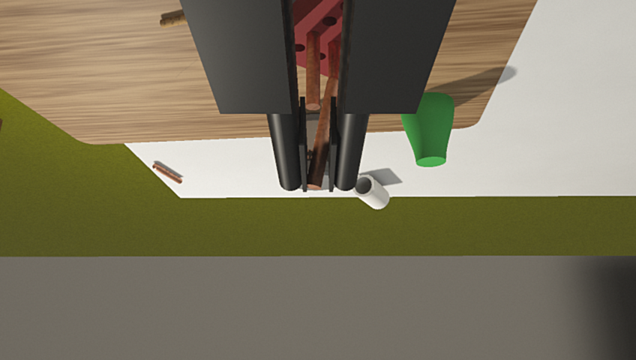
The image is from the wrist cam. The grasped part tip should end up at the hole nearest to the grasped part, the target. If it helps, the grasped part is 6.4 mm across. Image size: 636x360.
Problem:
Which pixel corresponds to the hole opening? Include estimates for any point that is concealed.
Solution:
x=329, y=21
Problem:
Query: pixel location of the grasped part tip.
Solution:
x=335, y=77
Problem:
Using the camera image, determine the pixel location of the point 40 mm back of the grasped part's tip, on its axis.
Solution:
x=317, y=165
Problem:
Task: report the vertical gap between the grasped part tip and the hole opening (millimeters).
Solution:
29 mm
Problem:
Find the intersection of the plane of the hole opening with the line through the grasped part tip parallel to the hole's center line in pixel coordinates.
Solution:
x=334, y=20
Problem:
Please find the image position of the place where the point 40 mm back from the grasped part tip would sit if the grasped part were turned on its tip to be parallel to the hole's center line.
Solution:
x=336, y=166
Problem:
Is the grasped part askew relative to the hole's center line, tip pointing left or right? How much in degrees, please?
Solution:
right, 11°
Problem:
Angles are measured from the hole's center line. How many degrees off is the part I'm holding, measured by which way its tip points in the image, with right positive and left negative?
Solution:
11°
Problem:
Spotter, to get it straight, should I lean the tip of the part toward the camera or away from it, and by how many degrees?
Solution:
Away from the camera, 2°
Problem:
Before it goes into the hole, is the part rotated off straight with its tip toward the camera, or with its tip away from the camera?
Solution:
It's rotated with its tip toward the camera.
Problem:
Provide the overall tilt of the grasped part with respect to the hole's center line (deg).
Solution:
11°
